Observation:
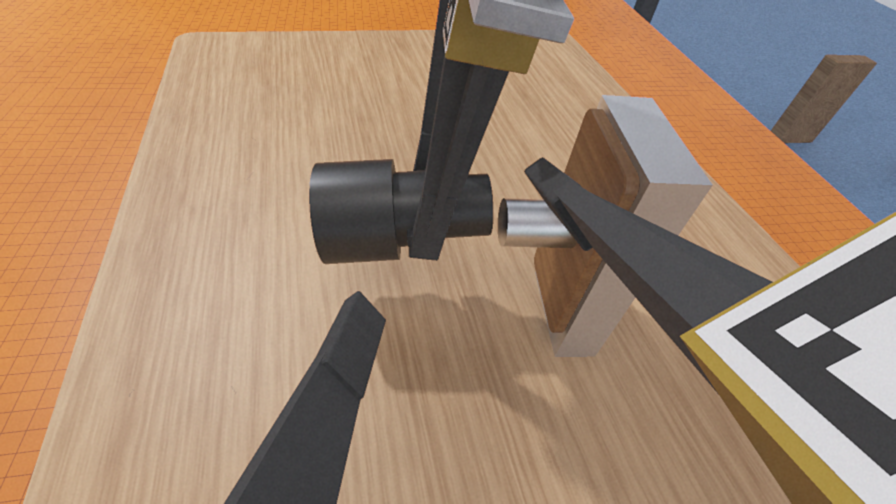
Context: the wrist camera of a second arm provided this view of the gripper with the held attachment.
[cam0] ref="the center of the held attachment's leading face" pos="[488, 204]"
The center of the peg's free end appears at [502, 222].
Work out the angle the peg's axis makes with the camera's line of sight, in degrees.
77.2
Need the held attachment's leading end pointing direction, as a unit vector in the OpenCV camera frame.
[1.00, -0.06, 0.05]
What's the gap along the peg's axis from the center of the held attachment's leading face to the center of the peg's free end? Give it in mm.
3.8 mm
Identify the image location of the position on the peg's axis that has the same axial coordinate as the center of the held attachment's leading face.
[493, 222]
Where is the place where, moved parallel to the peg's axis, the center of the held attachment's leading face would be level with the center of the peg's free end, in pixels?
[496, 204]
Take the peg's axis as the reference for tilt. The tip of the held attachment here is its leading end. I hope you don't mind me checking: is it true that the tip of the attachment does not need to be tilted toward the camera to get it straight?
Yes
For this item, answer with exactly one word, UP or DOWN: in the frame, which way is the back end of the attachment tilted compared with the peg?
DOWN
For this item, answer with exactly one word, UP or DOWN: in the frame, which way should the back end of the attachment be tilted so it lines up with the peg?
UP
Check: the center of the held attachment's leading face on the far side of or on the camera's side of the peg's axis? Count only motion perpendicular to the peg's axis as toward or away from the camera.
far side
